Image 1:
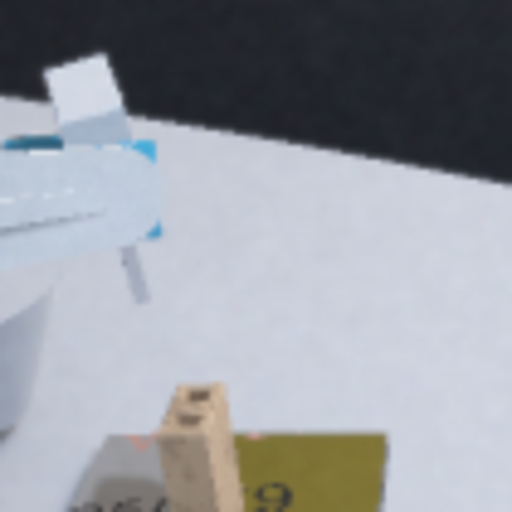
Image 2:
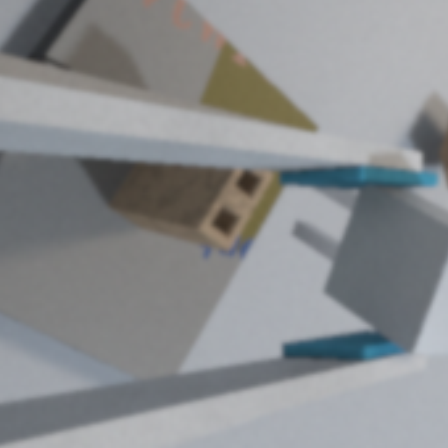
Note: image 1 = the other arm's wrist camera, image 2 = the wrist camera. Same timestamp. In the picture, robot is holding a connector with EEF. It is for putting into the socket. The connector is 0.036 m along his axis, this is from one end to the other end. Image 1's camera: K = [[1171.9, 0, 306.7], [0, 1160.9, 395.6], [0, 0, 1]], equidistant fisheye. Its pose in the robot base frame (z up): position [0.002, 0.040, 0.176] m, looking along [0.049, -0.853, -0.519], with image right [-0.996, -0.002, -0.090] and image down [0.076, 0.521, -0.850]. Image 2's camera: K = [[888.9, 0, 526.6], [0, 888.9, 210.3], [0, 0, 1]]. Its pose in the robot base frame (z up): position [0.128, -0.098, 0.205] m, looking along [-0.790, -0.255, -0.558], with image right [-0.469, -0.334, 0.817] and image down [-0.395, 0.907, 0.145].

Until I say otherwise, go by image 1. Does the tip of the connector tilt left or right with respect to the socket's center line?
right

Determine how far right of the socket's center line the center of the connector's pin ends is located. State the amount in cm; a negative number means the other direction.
-0.5

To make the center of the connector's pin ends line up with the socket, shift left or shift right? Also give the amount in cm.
right, 0.5 cm

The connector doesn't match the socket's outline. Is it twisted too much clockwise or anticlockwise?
anticlockwise

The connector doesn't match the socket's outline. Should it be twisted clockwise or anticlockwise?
clockwise

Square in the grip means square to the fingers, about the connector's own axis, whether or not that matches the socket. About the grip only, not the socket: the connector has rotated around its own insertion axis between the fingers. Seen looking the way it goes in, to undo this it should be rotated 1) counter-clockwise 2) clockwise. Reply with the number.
1

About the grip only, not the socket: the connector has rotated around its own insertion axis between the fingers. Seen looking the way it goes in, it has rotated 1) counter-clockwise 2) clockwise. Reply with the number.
2

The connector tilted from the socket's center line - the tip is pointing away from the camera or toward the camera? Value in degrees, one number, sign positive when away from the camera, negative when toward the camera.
13

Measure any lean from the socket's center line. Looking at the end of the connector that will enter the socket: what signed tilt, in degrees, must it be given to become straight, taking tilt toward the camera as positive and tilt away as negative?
13°

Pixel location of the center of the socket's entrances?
[191, 407]

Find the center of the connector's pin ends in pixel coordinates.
[137, 283]

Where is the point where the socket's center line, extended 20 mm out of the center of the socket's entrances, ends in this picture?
[173, 299]

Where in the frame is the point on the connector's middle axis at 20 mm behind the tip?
[107, 179]

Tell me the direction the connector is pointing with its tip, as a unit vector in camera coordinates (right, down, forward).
[0.13, 0.70, 0.70]

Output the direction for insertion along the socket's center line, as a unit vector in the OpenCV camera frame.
[0.09, 0.85, 0.52]

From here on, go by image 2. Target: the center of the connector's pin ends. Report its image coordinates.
[308, 204]

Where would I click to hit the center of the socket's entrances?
[237, 201]

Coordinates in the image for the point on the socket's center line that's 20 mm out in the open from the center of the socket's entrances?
[316, 218]

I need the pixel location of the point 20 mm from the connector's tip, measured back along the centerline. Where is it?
[385, 251]

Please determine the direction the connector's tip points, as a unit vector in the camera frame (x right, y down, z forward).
[-0.70, -0.34, 0.63]

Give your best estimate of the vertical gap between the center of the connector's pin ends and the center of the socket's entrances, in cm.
2.3 cm

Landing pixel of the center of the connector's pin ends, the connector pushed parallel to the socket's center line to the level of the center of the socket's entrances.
[216, 185]

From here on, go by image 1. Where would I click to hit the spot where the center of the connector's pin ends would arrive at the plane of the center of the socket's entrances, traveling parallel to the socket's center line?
[159, 407]

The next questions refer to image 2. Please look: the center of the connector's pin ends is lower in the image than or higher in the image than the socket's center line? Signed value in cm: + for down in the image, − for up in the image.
-0.2

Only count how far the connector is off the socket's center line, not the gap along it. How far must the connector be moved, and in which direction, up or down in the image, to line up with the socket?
2 mm down
